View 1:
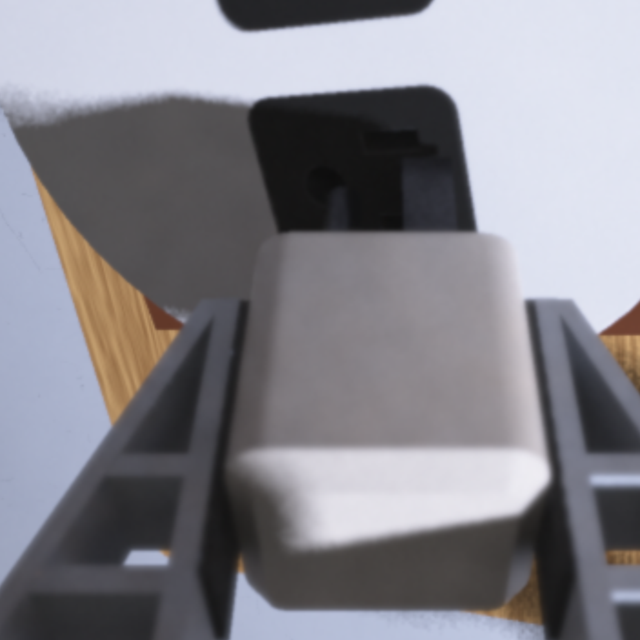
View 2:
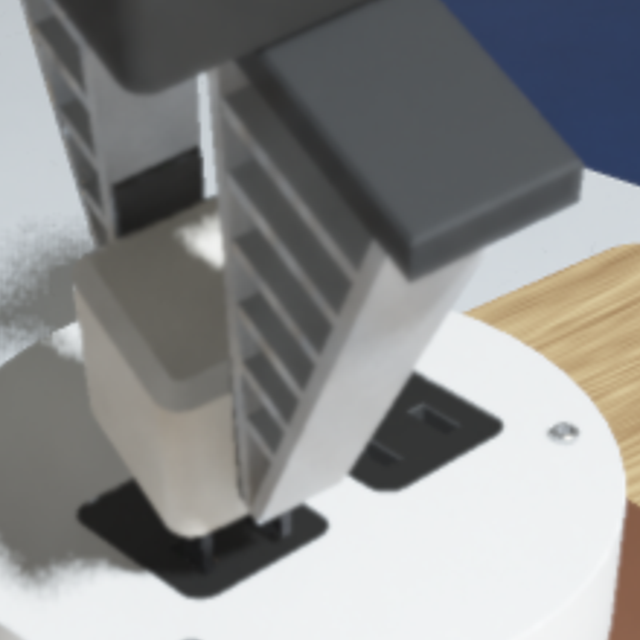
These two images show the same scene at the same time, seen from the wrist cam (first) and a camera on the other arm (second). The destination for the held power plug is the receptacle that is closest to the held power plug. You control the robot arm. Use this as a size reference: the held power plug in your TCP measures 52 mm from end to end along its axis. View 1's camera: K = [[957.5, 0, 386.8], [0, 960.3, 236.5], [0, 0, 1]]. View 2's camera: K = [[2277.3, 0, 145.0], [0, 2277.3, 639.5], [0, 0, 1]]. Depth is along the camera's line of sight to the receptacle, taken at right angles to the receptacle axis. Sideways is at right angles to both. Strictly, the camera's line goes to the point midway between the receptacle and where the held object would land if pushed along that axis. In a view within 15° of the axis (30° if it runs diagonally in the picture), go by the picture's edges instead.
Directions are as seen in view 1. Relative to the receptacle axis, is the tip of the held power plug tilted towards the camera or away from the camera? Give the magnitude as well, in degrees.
towards, 2 deg
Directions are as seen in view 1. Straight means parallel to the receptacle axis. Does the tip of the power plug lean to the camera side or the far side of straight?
It leans to the camera side, by 2°.
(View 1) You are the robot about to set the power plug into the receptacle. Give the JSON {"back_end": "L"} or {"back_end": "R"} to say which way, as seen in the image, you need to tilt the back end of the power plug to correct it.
{"back_end": "L"}
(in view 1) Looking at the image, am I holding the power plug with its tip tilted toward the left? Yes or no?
Yes
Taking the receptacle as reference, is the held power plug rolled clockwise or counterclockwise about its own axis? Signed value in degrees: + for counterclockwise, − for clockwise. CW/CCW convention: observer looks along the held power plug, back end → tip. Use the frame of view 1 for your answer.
-13
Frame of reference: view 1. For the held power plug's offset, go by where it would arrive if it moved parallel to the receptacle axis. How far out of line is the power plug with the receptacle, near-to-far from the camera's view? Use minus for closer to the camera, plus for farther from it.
-2.6 mm
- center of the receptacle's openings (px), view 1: (363, 185)
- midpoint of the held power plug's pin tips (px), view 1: (387, 198)
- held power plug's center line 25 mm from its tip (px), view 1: (387, 337)
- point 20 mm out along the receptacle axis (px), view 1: (314, 260)
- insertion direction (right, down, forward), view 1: [0.28, -0.50, 0.82]
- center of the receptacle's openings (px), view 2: (202, 519)
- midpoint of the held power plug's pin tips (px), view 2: (220, 514)
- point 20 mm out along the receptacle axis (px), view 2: (199, 407)
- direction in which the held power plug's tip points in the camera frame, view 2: [0.07, 0.50, 0.86]
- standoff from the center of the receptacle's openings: 3.6 mm
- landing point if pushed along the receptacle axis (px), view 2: (220, 533)
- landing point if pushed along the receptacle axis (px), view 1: (394, 186)
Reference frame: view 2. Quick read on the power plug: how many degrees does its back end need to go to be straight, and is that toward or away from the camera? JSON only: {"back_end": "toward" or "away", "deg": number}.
{"back_end": "away", "deg": 19}
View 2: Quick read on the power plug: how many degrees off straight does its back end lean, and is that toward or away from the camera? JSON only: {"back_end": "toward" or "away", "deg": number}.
{"back_end": "toward", "deg": 19}
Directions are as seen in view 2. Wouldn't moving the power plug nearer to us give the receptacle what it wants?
No
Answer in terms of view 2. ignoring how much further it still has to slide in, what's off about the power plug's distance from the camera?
it's too close
